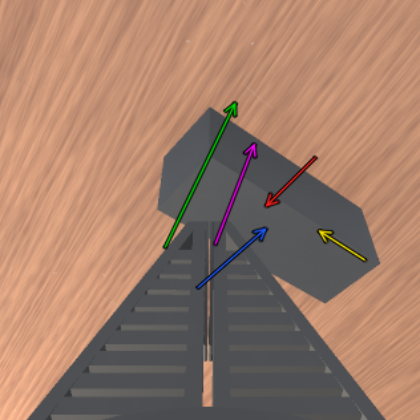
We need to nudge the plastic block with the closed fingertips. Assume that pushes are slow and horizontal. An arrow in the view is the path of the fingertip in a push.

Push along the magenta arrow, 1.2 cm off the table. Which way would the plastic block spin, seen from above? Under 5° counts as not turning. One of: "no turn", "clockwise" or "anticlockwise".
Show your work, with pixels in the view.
The push goes from (215, 244) to (254, 144).
In the view, it goes mostly up.
The center of mass is at (269, 209). Projected to the push's height, it's at (268, 200).
The push's line passes left of the center of mass.
Pushing up, left of the center of mass, turns it clockwise.
Answer: clockwise
